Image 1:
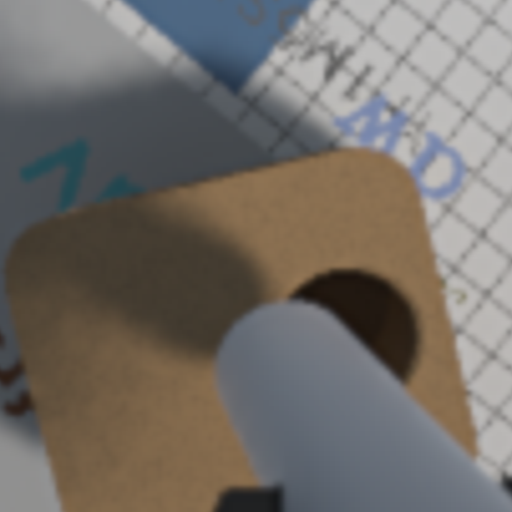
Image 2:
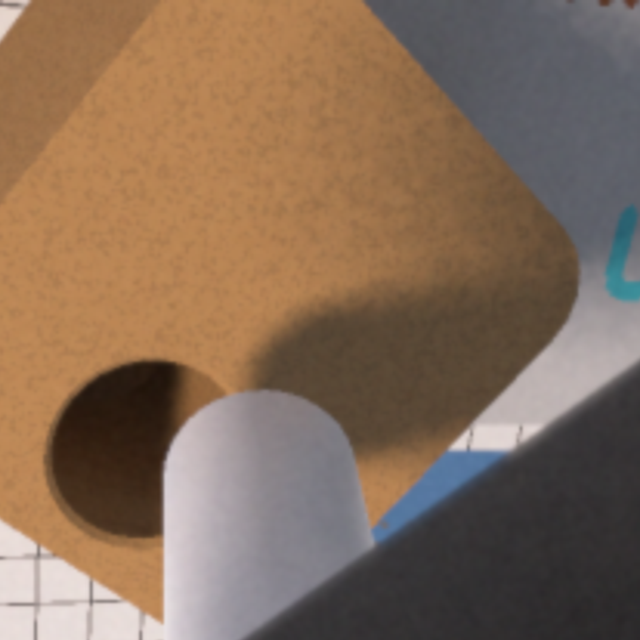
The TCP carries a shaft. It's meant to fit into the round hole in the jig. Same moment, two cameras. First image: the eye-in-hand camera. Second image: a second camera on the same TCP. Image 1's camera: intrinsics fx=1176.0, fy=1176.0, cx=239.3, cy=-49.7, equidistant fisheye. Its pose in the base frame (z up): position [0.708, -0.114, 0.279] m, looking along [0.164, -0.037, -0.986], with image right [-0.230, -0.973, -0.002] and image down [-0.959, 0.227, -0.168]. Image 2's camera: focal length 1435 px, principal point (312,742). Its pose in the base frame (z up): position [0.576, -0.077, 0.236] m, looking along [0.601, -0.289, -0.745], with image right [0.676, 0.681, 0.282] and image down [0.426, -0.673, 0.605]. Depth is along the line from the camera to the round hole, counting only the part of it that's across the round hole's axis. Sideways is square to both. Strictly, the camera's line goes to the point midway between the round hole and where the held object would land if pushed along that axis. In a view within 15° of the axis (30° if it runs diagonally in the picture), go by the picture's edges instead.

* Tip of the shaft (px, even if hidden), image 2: (259,473)
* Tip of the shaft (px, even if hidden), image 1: (283,366)
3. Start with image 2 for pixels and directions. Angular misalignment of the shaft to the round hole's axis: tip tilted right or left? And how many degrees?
11° right
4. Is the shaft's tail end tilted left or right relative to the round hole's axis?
Left
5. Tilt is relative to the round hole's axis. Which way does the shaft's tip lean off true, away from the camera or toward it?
Away
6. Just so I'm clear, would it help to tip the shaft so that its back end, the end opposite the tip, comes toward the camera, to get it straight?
No
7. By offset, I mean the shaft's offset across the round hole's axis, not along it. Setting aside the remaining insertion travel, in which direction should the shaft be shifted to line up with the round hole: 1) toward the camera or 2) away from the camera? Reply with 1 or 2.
2
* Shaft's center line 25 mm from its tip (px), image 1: (316,413)
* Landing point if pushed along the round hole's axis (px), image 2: (219,398)
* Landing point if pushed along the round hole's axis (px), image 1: (279,345)
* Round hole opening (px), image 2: (150,456)
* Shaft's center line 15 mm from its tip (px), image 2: (266,530)
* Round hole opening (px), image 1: (346,339)
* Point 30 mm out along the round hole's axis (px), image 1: (361,367)
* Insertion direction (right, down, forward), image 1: [0.00, 0.17, 0.99]
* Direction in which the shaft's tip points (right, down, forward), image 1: [-0.16, 0.05, 0.99]
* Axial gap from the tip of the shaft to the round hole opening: 22.7 mm
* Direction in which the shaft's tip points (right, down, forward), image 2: [-0.08, -0.62, 0.78]
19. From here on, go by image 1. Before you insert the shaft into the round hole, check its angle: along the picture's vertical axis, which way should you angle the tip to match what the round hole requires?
Down
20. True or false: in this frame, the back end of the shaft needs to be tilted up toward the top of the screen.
True
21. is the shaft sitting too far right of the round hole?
no
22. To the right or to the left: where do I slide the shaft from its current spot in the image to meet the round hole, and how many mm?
To the right, 12.8 mm
